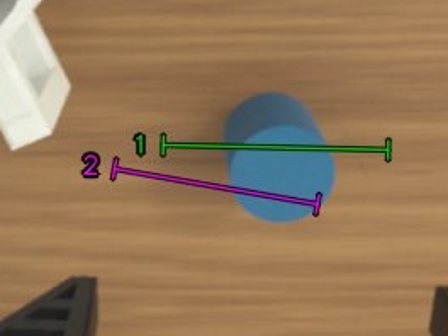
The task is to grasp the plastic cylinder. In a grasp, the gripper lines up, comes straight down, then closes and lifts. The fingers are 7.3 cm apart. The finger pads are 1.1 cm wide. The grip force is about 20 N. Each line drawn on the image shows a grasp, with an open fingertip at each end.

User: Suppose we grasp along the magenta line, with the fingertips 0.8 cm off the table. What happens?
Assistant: A finger catches its edge, and pushes it aside.
